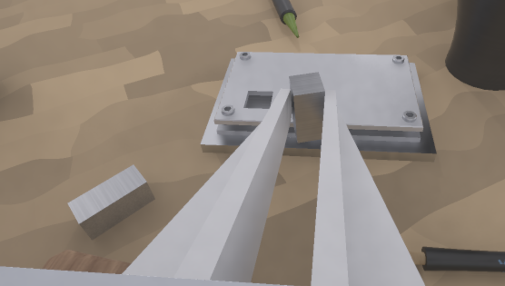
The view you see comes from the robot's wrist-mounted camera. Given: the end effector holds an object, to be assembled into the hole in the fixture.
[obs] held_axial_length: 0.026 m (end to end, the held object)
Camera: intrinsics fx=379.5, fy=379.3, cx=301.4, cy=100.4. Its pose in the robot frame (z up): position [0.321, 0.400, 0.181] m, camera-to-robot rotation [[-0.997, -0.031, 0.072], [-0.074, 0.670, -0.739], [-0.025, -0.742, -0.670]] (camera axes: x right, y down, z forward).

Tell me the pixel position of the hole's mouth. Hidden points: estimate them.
[258, 99]

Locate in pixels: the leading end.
[308, 130]

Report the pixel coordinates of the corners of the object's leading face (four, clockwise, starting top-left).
[293, 123], [319, 118], [325, 138], [297, 143]

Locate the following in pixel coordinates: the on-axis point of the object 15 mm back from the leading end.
[307, 105]

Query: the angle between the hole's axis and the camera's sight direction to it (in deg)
49

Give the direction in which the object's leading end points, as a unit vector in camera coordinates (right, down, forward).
[0.05, 0.74, 0.67]

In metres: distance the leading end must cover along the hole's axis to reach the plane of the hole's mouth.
0.0003 m

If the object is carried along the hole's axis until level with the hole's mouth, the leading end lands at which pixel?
[308, 131]

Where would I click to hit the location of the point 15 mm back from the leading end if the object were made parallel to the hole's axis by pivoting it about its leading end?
[308, 105]

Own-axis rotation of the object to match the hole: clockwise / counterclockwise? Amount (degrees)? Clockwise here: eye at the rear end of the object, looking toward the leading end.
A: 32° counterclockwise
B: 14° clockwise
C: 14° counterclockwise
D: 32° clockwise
B

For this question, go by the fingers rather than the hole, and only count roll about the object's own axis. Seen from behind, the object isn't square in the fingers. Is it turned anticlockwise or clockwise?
anticlockwise

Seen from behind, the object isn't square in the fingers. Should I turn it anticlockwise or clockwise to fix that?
clockwise

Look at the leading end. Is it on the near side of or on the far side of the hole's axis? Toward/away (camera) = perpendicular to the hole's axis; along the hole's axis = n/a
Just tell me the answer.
Near side

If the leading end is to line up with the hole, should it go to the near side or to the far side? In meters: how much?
0.0232 m to the far side

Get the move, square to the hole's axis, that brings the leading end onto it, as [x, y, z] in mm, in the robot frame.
[25.0, -19.3, 0.0]

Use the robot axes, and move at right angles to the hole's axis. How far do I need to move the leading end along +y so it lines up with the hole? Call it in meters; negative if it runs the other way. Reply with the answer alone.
-0.0193

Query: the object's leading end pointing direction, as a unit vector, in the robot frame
[-0.02, 0.00, -1.00]

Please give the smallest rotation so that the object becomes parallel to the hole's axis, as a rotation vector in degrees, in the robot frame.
[0, -1, 0]

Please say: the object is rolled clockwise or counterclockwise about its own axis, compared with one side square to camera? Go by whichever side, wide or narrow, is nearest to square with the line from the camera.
Counterclockwise

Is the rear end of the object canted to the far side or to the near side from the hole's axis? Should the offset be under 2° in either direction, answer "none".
none

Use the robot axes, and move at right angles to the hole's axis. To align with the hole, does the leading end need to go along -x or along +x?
+x
